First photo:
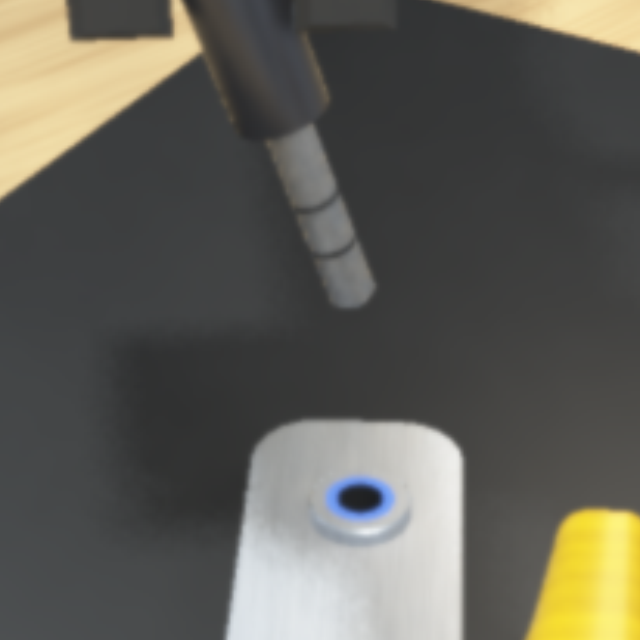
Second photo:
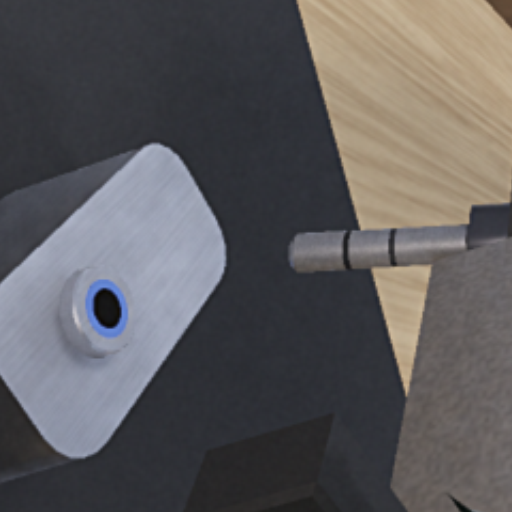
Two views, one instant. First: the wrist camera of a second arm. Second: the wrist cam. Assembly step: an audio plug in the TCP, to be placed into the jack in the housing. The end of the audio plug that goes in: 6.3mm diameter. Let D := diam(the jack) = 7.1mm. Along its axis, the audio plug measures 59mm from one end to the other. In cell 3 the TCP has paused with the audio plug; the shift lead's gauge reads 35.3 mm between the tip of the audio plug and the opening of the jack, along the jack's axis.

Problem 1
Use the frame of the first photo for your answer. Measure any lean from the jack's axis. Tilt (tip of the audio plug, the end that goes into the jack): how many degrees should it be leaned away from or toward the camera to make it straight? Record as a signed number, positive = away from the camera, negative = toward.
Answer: -2.1°
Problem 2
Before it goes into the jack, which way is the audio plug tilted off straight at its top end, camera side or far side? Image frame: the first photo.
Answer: Camera side
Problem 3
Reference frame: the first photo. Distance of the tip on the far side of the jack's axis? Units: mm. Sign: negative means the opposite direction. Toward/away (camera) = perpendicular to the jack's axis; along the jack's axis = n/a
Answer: 0.3
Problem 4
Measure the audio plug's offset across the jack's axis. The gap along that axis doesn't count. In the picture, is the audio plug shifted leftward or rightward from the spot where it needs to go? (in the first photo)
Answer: It's shifted leftward.
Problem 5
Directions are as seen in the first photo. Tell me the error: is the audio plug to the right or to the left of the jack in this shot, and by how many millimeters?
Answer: To the left, 0.7 millimeters
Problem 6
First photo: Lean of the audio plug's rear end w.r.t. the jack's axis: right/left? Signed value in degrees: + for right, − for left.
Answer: -17.6
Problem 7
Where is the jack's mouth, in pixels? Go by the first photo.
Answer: (360, 498)
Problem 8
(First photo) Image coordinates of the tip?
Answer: (354, 297)
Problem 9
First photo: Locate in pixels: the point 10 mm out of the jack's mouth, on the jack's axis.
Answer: (360, 445)
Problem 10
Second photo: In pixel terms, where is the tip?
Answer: (293, 253)
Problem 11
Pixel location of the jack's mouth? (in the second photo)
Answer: (107, 308)
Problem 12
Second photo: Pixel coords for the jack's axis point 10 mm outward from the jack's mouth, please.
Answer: (158, 291)
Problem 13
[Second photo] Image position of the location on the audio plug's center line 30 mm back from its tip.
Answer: (474, 243)
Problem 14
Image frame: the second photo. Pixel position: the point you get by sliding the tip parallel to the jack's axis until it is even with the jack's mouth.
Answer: (108, 312)
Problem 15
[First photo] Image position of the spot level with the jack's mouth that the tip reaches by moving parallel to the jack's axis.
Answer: (355, 497)
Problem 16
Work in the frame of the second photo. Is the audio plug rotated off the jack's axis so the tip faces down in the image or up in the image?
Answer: Up
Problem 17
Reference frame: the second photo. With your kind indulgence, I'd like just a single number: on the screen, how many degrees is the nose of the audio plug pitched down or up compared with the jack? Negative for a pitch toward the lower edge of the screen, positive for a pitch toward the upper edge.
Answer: +14.7°
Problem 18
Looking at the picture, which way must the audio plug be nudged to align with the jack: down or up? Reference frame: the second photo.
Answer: Up
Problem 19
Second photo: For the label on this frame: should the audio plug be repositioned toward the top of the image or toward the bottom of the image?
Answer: Top
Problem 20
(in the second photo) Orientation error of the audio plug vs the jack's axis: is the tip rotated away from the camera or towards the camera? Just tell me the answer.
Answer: Towards
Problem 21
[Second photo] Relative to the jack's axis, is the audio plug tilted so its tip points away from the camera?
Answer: No
